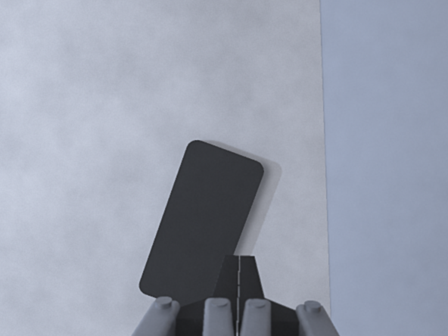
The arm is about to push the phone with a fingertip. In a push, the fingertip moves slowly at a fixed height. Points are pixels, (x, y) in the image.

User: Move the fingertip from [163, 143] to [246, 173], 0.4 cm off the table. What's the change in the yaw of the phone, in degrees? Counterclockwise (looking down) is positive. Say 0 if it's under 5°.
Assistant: -35
